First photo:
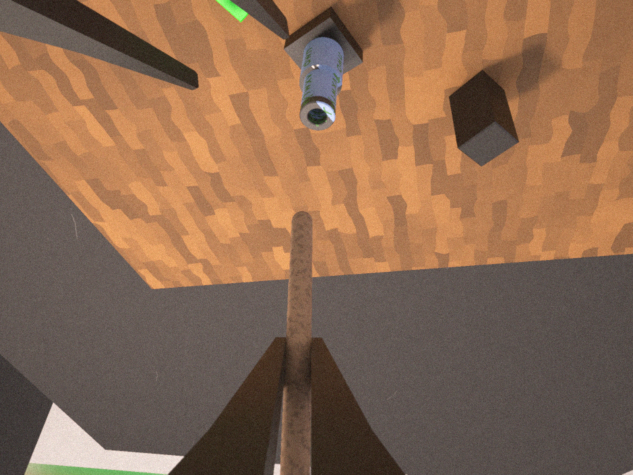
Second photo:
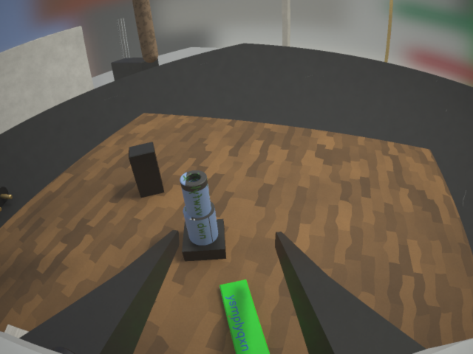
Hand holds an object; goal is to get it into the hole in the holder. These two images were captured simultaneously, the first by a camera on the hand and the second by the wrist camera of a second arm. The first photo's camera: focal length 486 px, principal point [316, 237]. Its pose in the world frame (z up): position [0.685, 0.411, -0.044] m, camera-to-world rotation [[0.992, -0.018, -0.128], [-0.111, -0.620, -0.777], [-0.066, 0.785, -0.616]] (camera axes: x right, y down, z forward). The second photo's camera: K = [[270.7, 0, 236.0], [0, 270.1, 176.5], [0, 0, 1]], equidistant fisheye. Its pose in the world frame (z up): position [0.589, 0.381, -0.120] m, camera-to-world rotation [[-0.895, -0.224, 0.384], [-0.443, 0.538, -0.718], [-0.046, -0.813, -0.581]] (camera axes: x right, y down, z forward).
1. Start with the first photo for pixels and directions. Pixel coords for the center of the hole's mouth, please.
[317, 116]
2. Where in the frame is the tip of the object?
[302, 213]
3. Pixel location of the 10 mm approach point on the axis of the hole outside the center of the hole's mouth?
[315, 133]
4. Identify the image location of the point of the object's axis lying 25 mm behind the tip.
[300, 285]
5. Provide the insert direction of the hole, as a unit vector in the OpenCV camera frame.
[0.07, -0.78, 0.62]
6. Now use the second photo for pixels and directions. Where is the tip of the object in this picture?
[151, 62]
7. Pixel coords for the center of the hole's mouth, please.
[193, 177]
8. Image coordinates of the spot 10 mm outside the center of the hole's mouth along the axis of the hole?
[190, 161]
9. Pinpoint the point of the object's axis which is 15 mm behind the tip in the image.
[144, 24]
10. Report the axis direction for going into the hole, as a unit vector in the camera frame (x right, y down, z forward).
[0.05, 0.81, 0.58]
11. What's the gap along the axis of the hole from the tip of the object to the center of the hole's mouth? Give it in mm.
62.5 mm
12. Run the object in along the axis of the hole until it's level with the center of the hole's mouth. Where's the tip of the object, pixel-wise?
[176, 191]
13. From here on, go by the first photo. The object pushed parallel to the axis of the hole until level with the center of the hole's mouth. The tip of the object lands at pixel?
[316, 87]
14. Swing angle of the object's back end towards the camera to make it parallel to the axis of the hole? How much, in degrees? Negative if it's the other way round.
-1
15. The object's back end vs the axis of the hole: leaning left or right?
Right
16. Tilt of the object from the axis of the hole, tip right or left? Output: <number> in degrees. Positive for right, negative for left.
-4
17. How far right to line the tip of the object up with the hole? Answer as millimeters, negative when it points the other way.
1.6
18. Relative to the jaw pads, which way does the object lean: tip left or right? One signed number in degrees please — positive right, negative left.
0
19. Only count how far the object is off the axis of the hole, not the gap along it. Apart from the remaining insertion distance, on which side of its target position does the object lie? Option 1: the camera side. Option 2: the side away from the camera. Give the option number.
1
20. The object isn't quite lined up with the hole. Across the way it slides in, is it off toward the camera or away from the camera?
toward
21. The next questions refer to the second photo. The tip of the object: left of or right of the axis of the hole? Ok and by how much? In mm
9.8 mm left
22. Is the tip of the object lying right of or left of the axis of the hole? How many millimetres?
9.8 mm left
